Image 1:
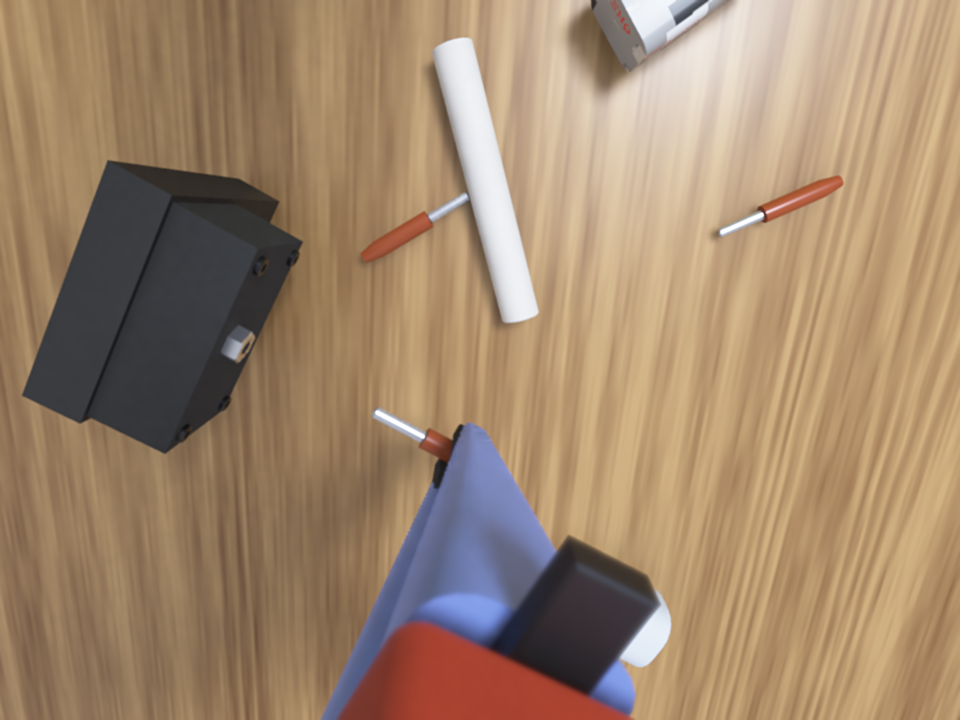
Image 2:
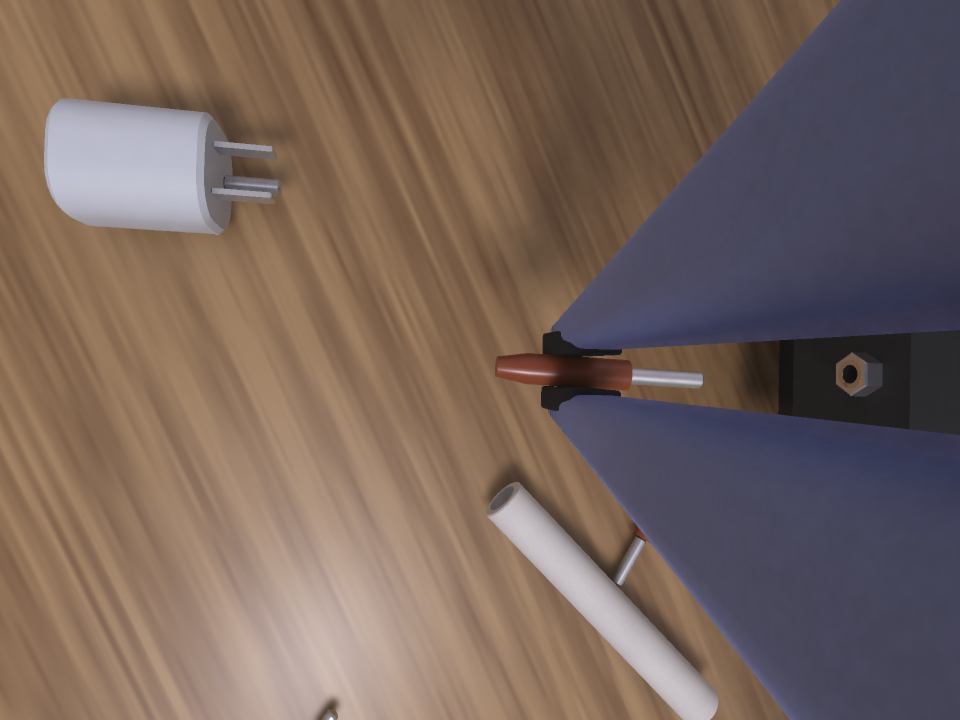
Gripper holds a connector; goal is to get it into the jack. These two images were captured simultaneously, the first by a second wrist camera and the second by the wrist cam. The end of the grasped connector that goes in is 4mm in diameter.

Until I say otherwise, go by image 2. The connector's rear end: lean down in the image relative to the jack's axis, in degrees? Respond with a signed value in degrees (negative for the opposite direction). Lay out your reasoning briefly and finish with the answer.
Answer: Leading end at [701, 380]
30 mm back along its center line: [576, 371]
If it were straight, that would be at [579, 377]
The difference has a component of 5.0 px up in the image
At about 4.41 px/mm, that's 5.0 / 4.41 = 1.1 mm
Its rear end leans asin(1.1 / 30) = 2° that way, so its leading end points down in the image
=> -2
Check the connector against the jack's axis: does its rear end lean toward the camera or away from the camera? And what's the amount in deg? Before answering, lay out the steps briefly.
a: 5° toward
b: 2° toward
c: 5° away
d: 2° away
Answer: Leading end at [701, 380]
30 mm back along its center line: [576, 371]
If it were straight, that would be at [579, 377]
The difference has a component of 3.8 px away from the camera
At about 1.55 px/mm, that's 3.8 / 1.55 = 2.5 mm
Its rear end leans asin(2.5 / 30) = 5° that way, so its leading end points toward the camera
=> c
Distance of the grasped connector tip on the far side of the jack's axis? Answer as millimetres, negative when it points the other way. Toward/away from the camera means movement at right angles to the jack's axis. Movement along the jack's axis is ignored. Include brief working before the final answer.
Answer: Image 2: leading end at [701, 380], jack at [849, 374]
Image 1: leading end at [373, 411], jack at [245, 348]
Let g be the gap along the axis, d the offset away from image 2's camera, and s the offset downward in image 2
s ≈ 2.5 mm
In image 2 it looks 29.2 mm out along the axis: 0.73 g + 0.69 d - 0.01 s = 29.2
In image 1 it looks 41.1 mm out along the axis: 0.97 g + 0.22 d - 0.1 s = 41.1
Solving: g = 43.4 mm, d = -3.6 mm
=> -3.6
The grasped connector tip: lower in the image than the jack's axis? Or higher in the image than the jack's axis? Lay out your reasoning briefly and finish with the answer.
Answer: Leading end at [701, 380], jack at [849, 374]
Gap along the axis ≈ 43.3 mm
Pushed straight in, it lands at [860, 384]
Its miss has a component of 10.1 px down in the image
Scale that way ≈ 3.98 px/mm
Offset = 10.1 / 3.98 = 2.5 mm
=> Lower
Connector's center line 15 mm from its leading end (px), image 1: [416, 433]
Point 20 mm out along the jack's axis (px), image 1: [305, 379]
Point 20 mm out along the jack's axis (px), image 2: [779, 371]
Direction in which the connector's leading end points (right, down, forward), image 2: [0.99, 0.07, 0.10]
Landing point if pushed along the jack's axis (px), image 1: [244, 343]
